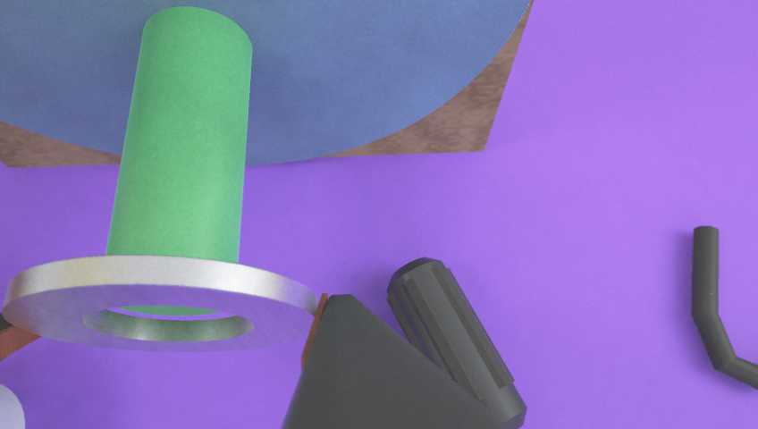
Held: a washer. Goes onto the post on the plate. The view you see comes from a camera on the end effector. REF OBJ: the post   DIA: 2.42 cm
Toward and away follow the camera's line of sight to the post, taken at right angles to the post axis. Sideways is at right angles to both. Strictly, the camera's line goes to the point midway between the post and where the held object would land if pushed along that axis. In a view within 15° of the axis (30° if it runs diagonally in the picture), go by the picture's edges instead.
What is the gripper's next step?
It's lined up and straight, so push it straight on.
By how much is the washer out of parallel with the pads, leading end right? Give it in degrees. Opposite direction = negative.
0
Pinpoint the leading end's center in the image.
(175, 301)
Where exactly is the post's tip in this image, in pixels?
(169, 300)
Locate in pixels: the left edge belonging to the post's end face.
(98, 296)
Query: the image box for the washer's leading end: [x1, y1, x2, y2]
[9, 253, 317, 332]
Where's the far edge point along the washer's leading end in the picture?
(171, 331)
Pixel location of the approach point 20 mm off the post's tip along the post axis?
(156, 413)
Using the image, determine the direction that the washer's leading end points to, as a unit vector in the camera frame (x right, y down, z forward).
[-0.04, -0.91, 0.40]
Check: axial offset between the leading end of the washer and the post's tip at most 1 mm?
Yes
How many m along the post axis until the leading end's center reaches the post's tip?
0.0002 m
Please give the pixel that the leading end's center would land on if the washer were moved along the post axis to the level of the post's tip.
(175, 301)
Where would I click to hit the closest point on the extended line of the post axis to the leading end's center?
(169, 301)
